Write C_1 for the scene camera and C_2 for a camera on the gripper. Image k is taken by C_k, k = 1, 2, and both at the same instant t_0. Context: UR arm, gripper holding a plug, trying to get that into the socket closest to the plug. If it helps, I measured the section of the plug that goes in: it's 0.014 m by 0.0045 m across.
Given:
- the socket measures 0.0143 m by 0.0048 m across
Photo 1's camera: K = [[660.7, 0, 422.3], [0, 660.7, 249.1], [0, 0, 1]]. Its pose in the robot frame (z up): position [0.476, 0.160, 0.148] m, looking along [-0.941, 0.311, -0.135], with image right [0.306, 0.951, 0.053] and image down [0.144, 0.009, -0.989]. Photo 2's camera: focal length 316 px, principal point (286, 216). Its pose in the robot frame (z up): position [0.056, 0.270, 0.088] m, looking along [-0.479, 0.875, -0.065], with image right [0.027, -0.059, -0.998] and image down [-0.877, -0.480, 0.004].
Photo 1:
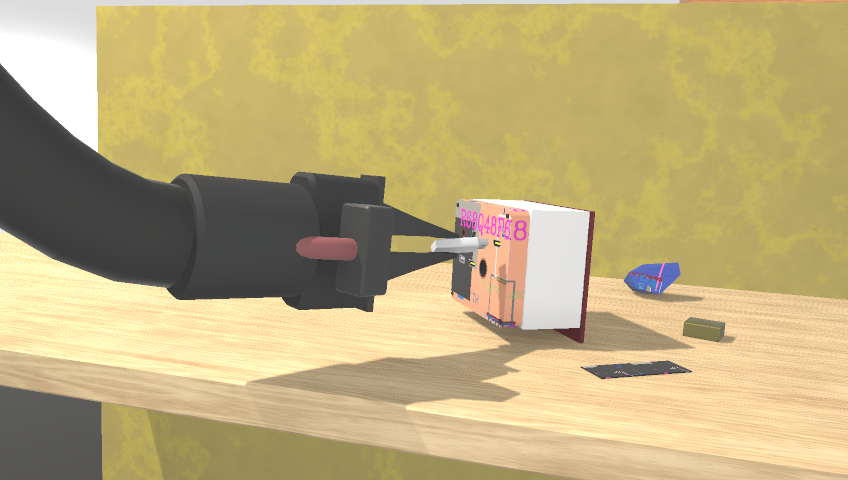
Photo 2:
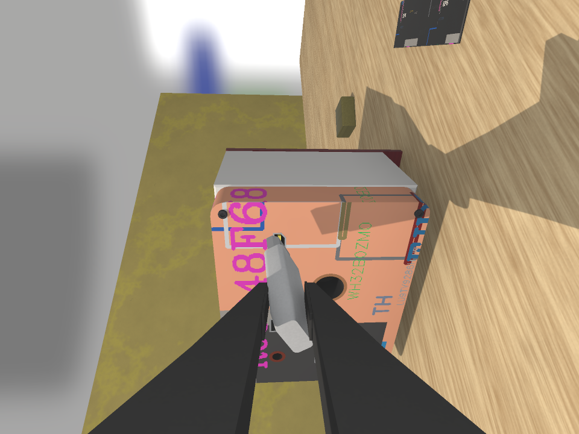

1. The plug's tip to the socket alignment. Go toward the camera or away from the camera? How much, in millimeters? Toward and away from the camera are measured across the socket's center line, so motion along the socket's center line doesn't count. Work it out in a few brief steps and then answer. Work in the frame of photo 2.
Photo 2: tip at (279, 247), socket at (279, 247)
Photo 1: tip at (485, 244), socket at (497, 243)
Let g be the gap along the axis, d the offset away from photo 2's camera, and s the offset to the right in photo 2
s ≈ 0.0 mm
In photo 2 it looks 0.3 mm out along the axis: 0.56 g + 0.83 d = 0.3
In photo 1 it looks 9.1 mm out along the axis: 0.91 g + 0.41 d + 0.02 s = 9.1
Solving: g = 14.1 mm, d = -9.2 mm
Answer: Away, 9.2 mm
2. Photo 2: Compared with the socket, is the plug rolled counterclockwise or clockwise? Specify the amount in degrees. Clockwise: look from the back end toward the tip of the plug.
Counterclockwise, 29 degrees
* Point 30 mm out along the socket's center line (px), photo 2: (282, 291)
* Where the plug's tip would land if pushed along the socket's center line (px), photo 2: (278, 229)
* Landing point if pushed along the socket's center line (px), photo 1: (501, 244)
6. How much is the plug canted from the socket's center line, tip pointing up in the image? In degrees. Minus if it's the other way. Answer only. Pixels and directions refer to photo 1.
+3
